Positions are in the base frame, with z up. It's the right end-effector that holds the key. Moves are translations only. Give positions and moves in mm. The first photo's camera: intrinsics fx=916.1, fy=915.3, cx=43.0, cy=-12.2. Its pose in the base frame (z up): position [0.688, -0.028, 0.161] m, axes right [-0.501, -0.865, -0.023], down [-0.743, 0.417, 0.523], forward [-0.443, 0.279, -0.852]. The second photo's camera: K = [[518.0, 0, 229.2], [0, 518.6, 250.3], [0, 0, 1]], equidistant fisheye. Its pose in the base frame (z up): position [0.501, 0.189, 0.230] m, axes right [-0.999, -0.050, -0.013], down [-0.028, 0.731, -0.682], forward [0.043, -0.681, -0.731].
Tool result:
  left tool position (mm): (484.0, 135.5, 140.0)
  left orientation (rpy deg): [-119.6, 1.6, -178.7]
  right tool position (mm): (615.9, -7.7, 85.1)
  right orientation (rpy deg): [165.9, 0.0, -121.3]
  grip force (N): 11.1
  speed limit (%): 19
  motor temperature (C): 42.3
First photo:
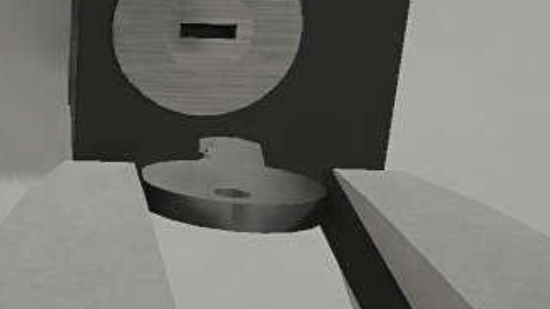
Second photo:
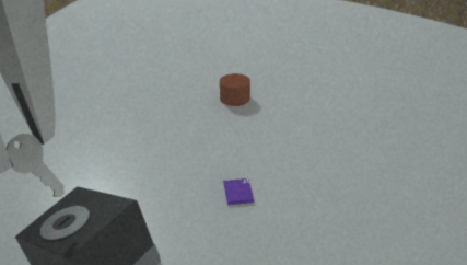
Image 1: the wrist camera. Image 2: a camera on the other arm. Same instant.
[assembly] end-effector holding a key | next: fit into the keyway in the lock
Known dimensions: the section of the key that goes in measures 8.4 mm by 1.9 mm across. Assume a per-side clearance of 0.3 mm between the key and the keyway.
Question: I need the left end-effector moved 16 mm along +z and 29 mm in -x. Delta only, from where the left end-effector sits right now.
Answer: (-29.0, 0.0, 16.0)
